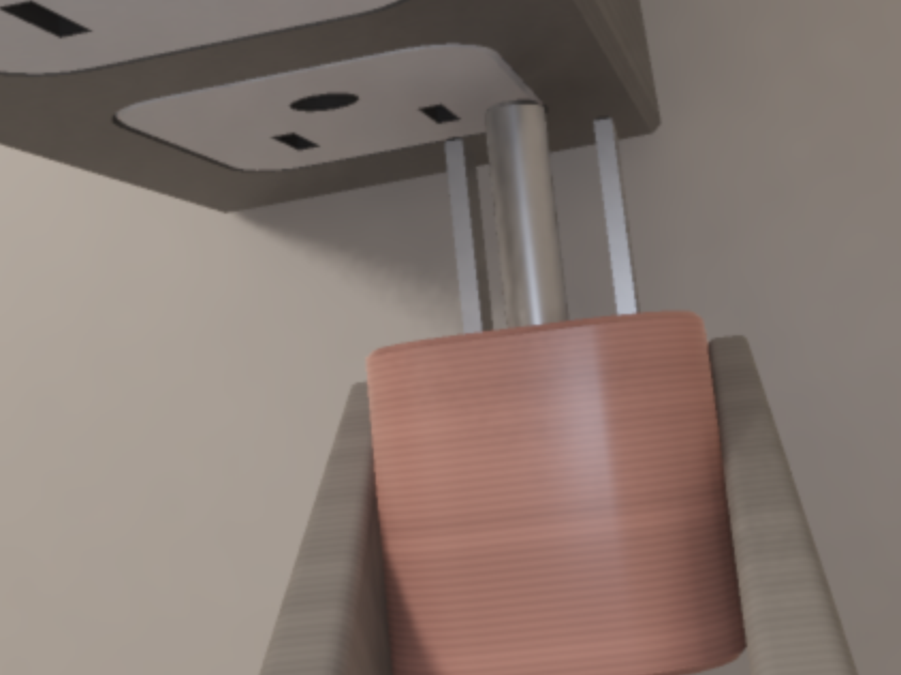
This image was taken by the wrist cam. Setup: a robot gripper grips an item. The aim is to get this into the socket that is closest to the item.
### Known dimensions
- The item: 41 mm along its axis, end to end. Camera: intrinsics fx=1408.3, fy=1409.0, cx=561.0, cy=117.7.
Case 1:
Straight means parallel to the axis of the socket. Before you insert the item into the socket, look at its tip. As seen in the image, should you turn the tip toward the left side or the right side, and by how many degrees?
The left side, 2 degrees
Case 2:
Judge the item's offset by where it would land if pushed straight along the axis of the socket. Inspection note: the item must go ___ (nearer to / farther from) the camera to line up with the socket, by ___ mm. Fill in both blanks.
Nearer to, 1 mm
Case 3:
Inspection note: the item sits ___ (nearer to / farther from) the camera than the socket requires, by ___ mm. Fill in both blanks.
Farther from, 1 mm
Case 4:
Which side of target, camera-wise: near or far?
Far.
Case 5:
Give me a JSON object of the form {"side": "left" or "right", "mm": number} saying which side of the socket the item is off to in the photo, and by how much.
{"side": "right", "mm": 14}
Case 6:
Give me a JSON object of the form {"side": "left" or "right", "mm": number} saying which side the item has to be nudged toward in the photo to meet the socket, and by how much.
{"side": "left", "mm": 14}
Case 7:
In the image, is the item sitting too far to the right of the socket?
Yes
